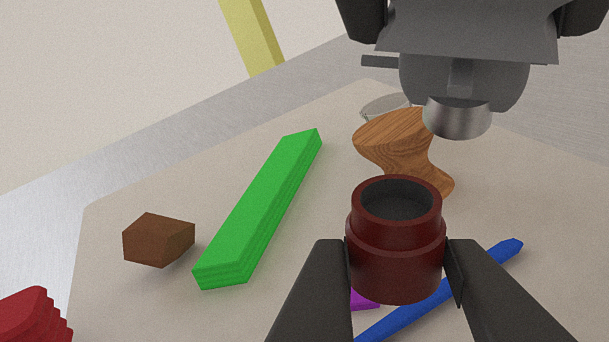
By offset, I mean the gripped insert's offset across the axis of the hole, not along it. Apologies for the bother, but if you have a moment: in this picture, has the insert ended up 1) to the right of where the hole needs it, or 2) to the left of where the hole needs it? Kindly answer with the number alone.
1
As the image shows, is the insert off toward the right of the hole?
Yes
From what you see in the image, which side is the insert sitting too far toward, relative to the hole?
The right
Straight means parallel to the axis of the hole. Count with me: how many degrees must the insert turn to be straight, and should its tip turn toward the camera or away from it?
8 degrees, toward the camera.
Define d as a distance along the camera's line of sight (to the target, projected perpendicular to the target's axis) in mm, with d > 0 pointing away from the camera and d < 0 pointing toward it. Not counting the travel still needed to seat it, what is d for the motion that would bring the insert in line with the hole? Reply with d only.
-6.2
